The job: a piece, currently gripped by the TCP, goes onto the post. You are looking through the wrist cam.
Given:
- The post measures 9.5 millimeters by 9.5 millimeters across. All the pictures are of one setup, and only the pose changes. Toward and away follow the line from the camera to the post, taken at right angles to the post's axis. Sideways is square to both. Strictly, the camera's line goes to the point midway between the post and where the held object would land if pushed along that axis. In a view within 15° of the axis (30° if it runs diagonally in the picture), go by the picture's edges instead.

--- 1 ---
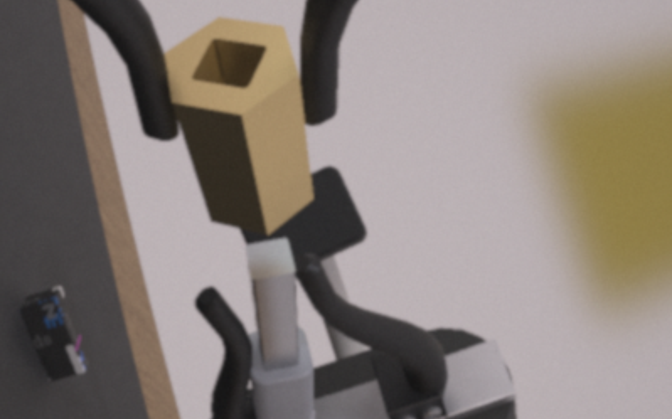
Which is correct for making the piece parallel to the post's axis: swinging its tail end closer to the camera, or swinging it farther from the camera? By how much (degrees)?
6° farther
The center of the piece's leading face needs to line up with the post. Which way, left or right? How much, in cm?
0.1 cm right
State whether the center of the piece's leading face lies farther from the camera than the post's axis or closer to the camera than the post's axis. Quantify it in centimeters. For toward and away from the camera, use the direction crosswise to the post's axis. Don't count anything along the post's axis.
0.3 cm farther
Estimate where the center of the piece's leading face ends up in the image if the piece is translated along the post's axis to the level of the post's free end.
(262, 246)

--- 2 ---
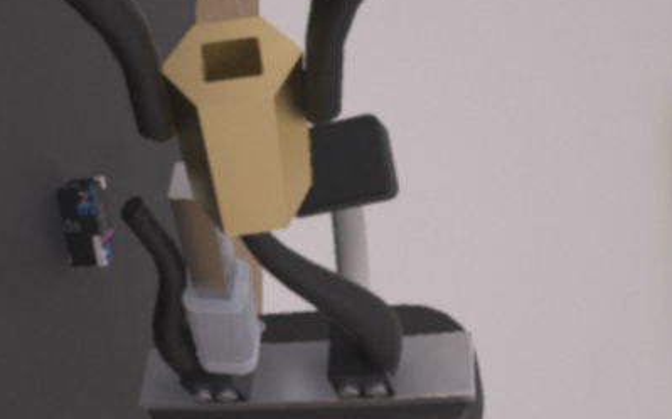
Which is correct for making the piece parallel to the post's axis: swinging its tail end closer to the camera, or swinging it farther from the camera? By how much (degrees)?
1° closer
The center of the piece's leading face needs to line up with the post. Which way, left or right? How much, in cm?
1.1 cm left
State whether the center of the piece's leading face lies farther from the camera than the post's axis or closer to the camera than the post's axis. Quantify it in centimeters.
0.8 cm closer
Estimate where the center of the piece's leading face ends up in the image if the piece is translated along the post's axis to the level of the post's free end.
(253, 200)

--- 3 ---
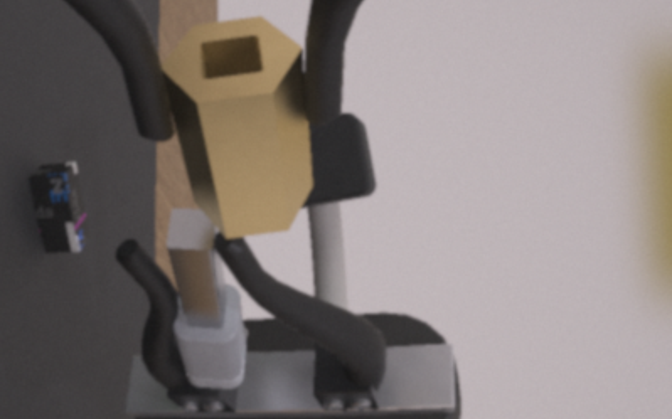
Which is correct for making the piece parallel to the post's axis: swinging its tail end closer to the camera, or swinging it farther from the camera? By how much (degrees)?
8° closer
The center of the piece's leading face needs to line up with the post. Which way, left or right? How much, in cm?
1.3 cm left
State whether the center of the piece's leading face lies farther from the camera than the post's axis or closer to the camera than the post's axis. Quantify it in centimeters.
0.1 cm farther
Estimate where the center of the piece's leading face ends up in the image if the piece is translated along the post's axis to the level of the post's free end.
(254, 218)

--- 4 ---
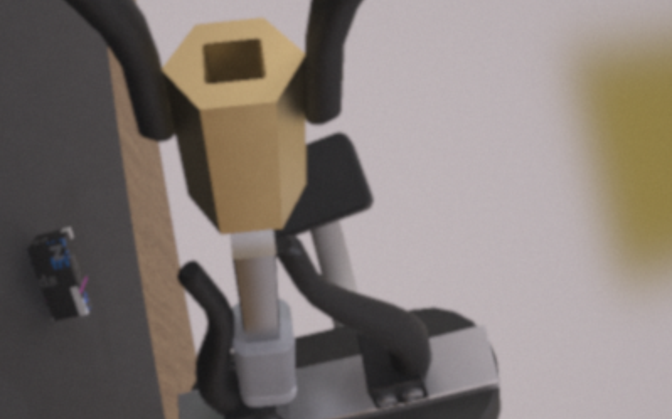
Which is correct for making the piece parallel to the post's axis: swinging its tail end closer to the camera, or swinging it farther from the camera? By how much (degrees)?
0°
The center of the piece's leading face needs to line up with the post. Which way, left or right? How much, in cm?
0.0 cm
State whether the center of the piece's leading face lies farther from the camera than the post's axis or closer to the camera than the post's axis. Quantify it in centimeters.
0.0 cm
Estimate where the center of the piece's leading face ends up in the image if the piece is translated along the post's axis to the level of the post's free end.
(252, 239)

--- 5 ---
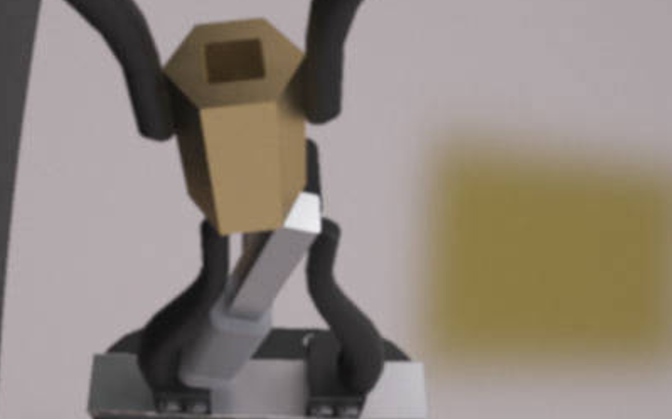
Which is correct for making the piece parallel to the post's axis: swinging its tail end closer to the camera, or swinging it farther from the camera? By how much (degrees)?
8° farther
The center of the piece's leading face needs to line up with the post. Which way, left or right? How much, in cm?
1.1 cm right
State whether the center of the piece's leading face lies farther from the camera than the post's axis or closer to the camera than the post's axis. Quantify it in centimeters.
0.5 cm closer
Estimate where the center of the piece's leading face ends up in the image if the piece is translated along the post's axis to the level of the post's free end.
(241, 201)

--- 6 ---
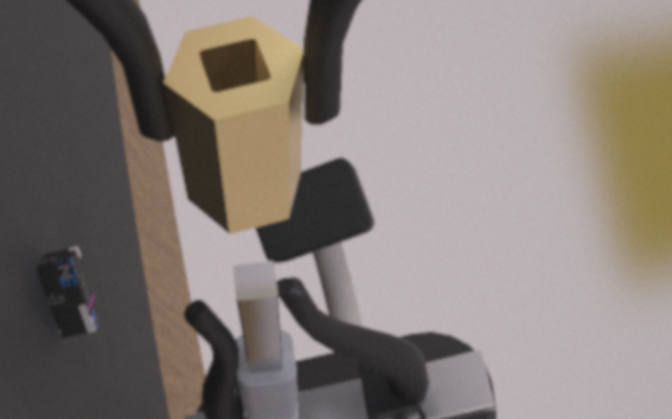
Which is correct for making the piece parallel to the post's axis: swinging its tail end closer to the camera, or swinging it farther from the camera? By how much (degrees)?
4° farther
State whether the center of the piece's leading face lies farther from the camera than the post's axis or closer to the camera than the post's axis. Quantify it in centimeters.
0.5 cm farther
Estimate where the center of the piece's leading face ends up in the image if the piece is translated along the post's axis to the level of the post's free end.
(254, 262)

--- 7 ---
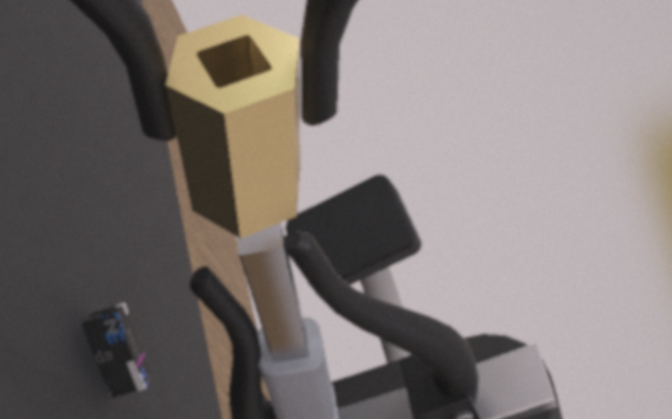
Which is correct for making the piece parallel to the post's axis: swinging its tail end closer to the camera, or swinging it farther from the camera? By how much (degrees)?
10° farther
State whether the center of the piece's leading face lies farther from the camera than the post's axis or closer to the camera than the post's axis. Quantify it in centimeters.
0.0 cm
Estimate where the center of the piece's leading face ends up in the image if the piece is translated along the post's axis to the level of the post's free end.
(259, 234)

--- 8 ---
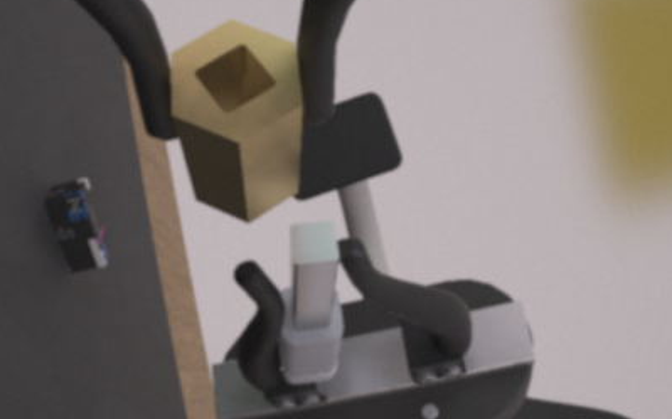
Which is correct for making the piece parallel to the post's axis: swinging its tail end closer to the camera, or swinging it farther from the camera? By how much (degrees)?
7° farther
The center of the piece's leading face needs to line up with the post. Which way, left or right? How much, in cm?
1.4 cm right
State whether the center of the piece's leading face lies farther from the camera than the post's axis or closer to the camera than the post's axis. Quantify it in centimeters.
0.9 cm farther
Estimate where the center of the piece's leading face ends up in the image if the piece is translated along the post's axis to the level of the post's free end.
(248, 205)
